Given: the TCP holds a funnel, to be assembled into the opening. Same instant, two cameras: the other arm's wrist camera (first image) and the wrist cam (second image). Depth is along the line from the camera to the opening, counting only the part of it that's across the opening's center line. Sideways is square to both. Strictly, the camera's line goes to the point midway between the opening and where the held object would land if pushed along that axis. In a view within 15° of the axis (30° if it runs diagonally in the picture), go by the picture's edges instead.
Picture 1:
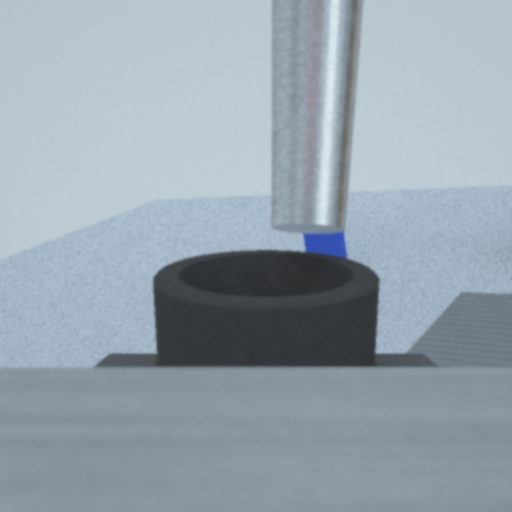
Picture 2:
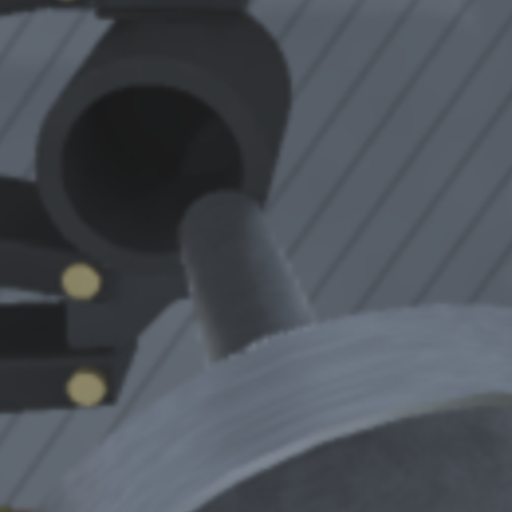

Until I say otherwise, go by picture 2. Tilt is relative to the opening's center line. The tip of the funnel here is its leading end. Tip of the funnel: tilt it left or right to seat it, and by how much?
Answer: Right by 17°
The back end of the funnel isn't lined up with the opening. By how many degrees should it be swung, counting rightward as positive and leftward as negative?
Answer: -17°
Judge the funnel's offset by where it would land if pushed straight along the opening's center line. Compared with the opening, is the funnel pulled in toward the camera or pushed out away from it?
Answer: Pushed out
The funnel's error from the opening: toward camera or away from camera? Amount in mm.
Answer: Away from camera, 2.0 mm.
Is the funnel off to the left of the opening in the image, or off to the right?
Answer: It's off to the right.
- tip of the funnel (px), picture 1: (308, 229)
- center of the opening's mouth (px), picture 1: (266, 272)
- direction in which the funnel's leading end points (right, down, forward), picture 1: [-0.04, 1.00, 0.02]
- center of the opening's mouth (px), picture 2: (152, 170)
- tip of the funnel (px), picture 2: (222, 230)
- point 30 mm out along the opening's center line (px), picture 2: (90, 300)
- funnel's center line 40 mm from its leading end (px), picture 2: (297, 444)
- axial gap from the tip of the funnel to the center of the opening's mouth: 3.8 mm
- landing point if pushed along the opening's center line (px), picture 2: (227, 215)
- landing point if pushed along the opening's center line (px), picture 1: (307, 257)
